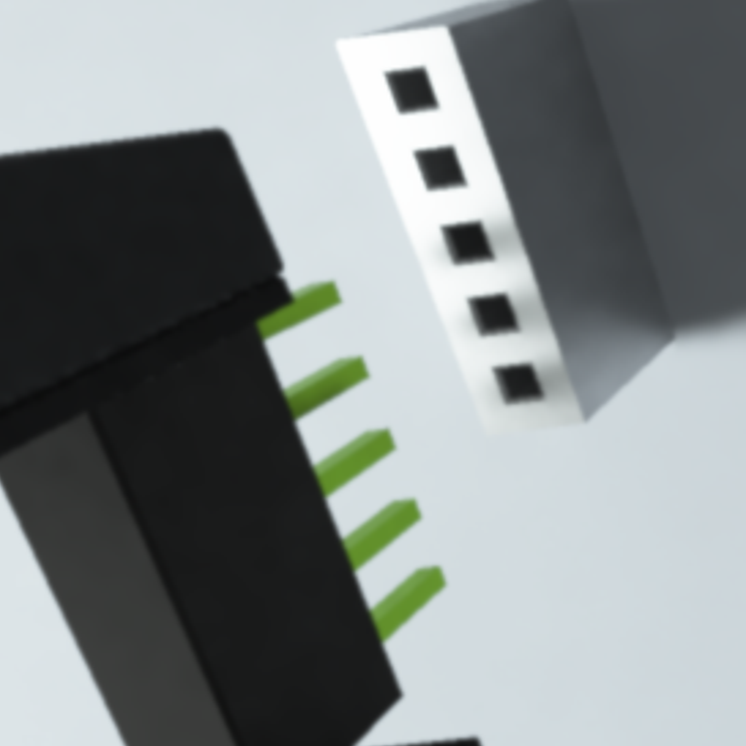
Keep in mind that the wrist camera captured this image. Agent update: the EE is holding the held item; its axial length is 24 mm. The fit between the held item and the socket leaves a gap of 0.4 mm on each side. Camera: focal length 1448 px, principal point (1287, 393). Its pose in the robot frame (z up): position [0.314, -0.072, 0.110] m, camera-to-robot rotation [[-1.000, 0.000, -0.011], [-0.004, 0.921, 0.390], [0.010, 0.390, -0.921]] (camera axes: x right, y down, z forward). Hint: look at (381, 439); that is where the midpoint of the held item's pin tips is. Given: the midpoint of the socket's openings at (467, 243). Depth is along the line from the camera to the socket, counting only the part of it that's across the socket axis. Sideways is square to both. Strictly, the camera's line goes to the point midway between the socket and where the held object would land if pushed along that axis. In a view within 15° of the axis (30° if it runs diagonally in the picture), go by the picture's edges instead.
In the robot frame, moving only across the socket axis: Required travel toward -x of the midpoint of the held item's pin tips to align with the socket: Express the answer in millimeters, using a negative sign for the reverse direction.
+5

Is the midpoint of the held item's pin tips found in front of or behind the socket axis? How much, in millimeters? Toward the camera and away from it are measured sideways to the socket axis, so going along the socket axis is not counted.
Behind, 11 mm

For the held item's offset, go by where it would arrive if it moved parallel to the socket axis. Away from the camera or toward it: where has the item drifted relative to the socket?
Away from it

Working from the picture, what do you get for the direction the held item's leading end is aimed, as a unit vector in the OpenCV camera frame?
[-0.04, -0.34, 0.94]

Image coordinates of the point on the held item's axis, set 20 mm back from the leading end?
(175, 579)

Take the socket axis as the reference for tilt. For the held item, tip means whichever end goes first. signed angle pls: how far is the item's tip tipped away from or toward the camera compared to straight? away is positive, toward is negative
+3°

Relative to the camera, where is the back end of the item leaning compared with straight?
Toward the camera

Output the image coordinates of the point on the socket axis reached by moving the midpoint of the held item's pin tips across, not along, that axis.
(424, 268)

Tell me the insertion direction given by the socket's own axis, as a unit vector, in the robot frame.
[0.00, 0.00, -1.00]

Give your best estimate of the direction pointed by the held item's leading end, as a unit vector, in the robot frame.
[0.03, 0.05, -1.00]

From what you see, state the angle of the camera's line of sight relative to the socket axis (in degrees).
33°

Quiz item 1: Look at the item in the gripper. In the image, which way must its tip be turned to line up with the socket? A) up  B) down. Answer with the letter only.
A

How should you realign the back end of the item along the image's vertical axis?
Tilt it down

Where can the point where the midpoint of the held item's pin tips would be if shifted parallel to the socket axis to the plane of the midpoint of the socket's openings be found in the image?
(425, 407)

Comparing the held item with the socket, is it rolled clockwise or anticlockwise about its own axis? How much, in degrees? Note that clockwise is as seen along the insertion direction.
0°
